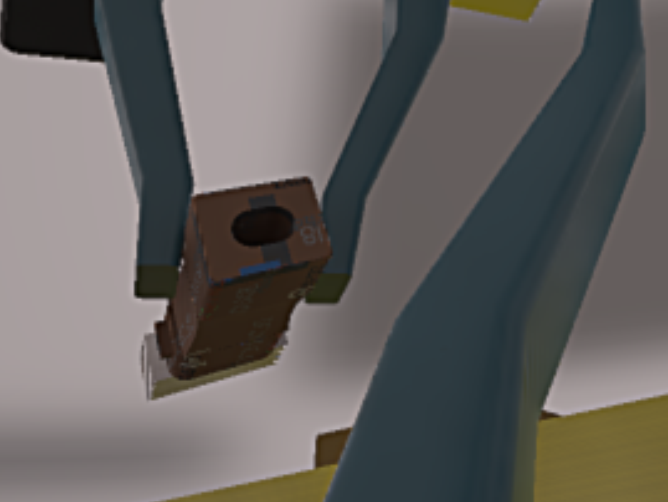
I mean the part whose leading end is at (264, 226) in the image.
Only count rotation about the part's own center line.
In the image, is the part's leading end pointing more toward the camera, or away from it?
toward
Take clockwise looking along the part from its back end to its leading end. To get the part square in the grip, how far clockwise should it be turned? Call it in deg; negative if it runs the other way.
-19
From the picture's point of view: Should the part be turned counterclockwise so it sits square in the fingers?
no
